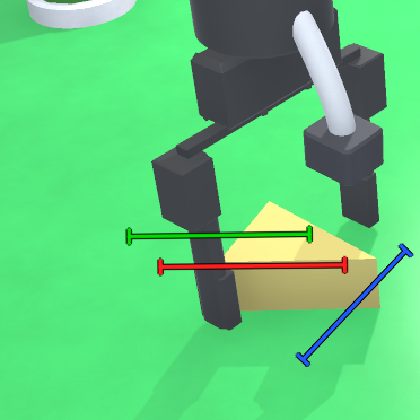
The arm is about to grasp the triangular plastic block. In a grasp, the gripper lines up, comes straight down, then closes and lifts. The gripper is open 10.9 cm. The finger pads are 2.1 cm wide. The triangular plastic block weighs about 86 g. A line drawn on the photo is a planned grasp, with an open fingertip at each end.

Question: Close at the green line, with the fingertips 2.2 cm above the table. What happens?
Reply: A finger hits the triangular plastic block on the way in.
